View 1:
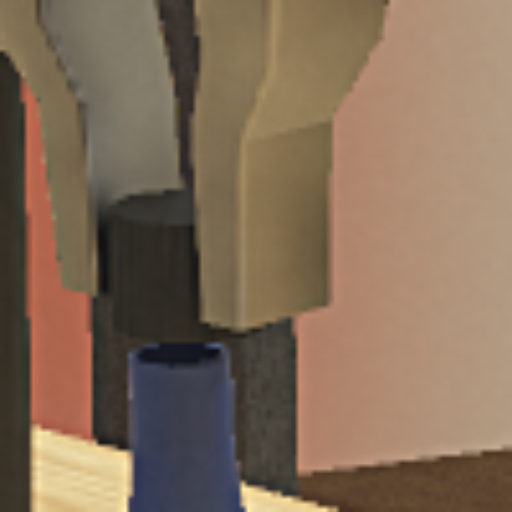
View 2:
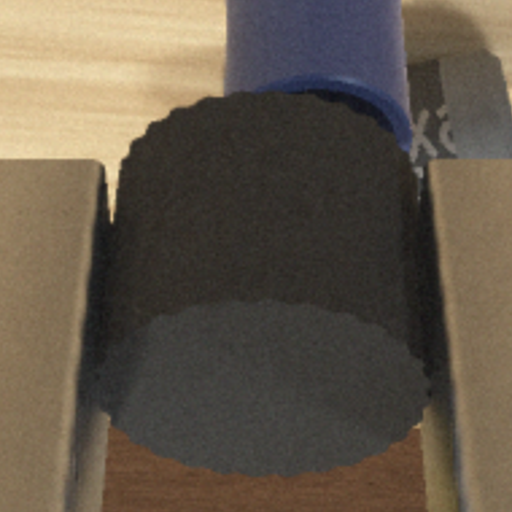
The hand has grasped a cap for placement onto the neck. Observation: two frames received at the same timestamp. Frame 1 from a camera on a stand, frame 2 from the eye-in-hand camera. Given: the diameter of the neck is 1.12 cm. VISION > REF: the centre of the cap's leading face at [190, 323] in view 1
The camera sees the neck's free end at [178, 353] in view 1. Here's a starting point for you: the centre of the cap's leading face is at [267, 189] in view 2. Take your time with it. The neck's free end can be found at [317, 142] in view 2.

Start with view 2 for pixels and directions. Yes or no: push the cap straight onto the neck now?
No. Shift the cap 3 mm right. Then slide it straight on.
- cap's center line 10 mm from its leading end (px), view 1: [189, 233]
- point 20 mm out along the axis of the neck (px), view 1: [170, 173]
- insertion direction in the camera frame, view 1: [0.02, 0.96, 0.28]
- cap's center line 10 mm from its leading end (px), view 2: [263, 344]
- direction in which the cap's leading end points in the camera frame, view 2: [0.02, -0.69, 0.73]
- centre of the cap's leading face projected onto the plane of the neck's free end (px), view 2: [267, 136]
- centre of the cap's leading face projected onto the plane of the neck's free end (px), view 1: [192, 359]
